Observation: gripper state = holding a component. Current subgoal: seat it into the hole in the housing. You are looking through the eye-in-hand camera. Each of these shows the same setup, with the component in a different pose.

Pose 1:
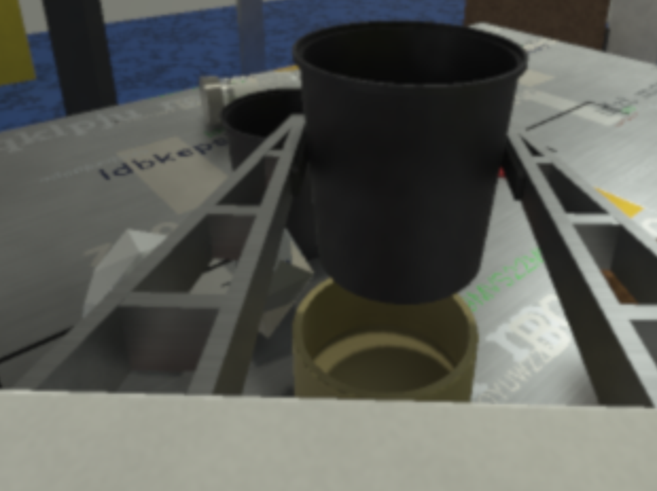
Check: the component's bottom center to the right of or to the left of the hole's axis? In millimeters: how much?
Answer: right, 3.5 mm
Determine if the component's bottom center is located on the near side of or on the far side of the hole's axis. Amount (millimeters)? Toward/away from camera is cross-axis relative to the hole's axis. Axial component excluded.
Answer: far side, 1.5 mm
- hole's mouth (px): (385, 323)

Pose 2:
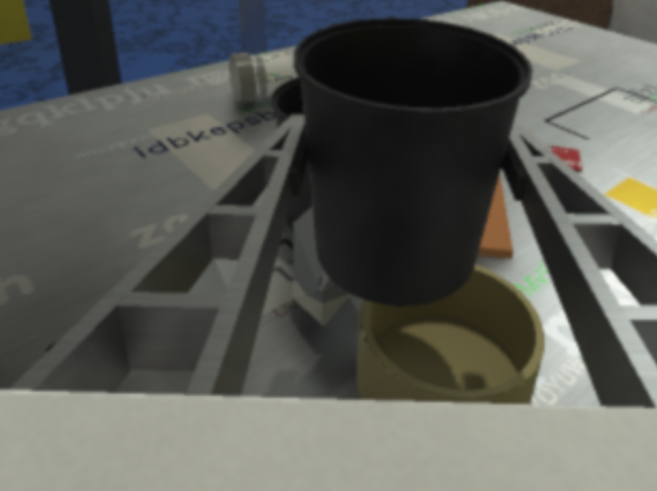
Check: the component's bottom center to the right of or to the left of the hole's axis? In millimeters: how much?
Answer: left, 19.6 mm
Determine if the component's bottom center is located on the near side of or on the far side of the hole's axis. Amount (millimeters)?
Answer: far side, 0.8 mm
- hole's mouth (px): (451, 318)

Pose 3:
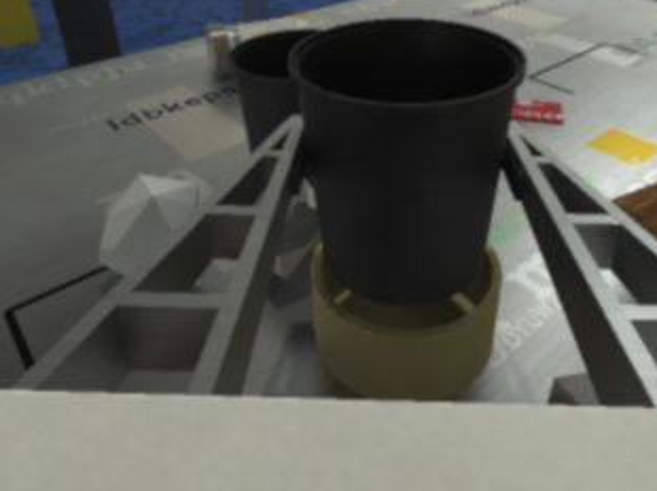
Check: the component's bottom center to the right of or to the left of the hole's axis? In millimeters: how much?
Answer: left, 1.0 mm
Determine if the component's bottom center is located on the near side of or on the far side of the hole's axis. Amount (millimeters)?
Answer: near side, 0.2 mm
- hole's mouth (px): (406, 262)

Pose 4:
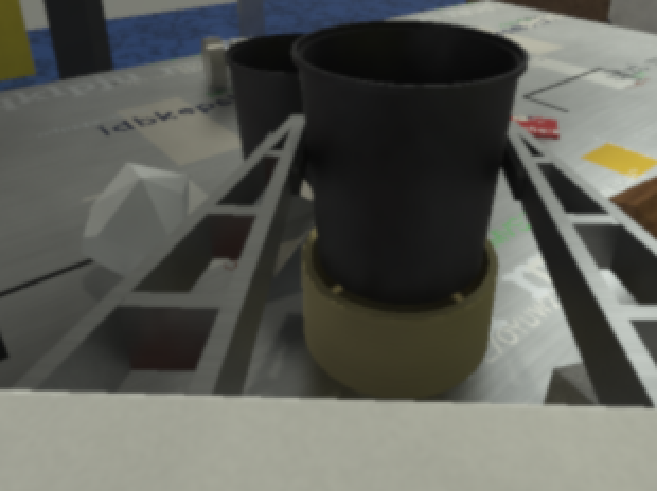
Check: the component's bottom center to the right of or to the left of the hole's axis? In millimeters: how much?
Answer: 0.0 mm
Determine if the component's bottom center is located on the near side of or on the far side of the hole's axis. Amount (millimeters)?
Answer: 0.0 mm
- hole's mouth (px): (399, 251)

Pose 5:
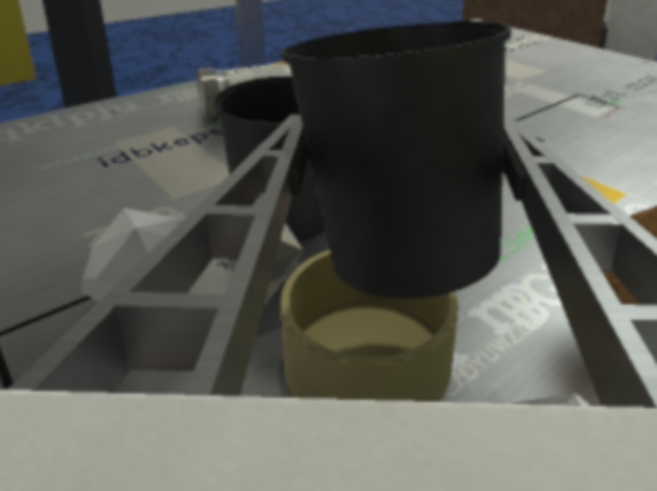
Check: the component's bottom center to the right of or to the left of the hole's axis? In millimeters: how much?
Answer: right, 13.6 mm
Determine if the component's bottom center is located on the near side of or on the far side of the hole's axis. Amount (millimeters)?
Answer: near side, 13.0 mm
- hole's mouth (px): (369, 294)
